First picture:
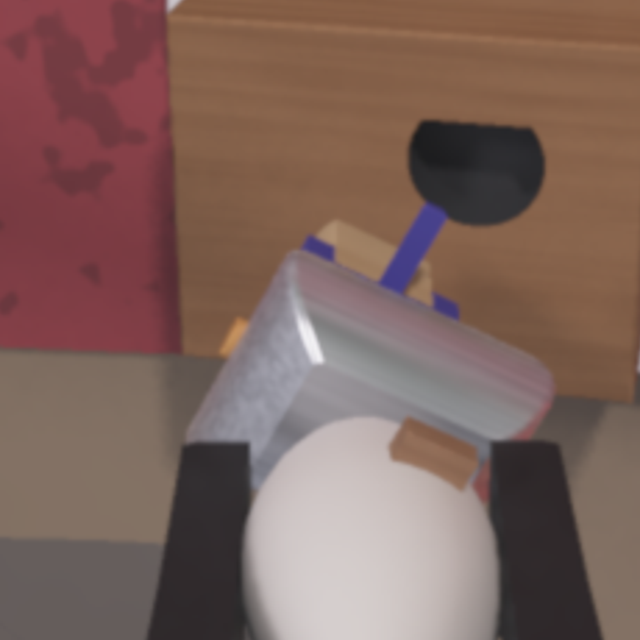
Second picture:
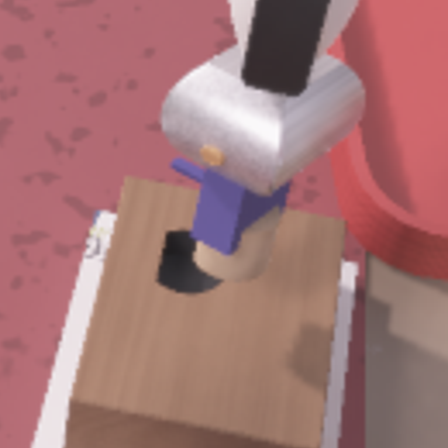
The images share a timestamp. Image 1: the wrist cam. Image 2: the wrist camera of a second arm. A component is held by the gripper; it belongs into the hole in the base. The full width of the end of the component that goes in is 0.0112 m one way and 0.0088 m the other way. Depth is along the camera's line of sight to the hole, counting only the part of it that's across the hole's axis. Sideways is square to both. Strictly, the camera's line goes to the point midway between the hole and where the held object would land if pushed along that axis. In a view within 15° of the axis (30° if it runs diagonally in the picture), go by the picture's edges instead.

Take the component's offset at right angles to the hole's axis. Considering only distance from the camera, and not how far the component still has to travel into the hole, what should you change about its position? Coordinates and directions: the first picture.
Move it closer to the camera

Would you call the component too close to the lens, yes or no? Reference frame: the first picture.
No

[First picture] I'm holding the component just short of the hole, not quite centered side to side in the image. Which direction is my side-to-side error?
Leftward.

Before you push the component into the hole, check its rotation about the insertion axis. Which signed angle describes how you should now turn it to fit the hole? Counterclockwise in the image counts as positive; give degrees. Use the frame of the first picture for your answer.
+27.8°

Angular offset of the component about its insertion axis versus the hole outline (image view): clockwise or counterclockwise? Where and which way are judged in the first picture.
clockwise

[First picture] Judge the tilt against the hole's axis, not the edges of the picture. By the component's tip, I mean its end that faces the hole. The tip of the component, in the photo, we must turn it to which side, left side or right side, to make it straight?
right
